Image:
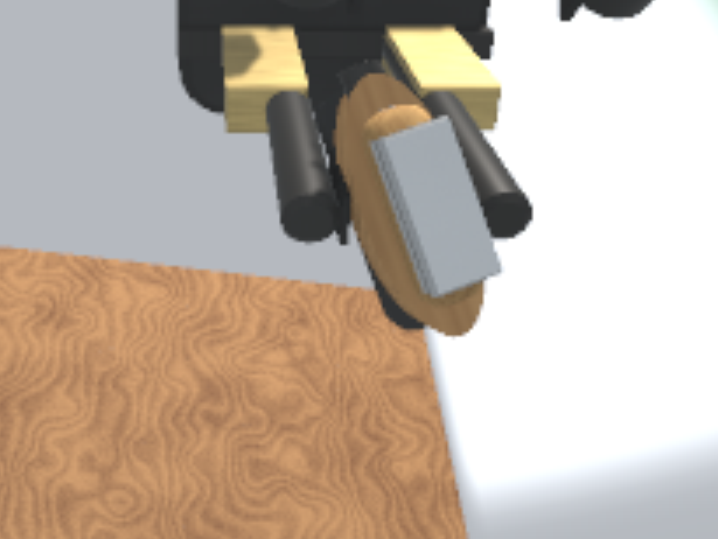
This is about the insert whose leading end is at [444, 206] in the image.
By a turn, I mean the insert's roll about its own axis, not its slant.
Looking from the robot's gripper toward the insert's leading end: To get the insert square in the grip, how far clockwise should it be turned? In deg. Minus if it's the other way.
-19
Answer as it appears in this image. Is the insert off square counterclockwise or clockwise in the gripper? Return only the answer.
Counterclockwise
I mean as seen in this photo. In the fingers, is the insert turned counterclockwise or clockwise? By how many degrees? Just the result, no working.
Counterclockwise, 19 degrees
